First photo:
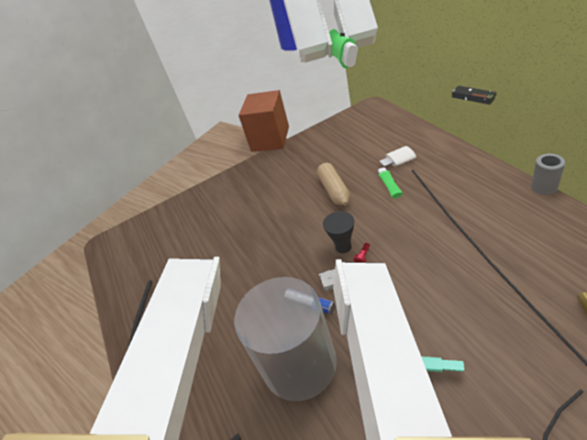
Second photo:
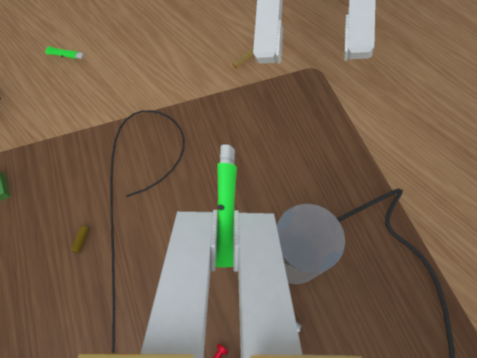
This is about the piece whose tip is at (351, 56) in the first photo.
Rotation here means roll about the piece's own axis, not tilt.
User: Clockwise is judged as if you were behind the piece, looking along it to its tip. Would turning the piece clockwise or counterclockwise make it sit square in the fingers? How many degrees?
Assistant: clockwise, 20.6°
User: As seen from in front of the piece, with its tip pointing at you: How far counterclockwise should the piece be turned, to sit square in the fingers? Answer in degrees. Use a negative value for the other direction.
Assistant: 20.6
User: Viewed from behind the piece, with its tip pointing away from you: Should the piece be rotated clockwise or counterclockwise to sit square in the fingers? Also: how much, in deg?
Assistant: clockwise, 20.6°
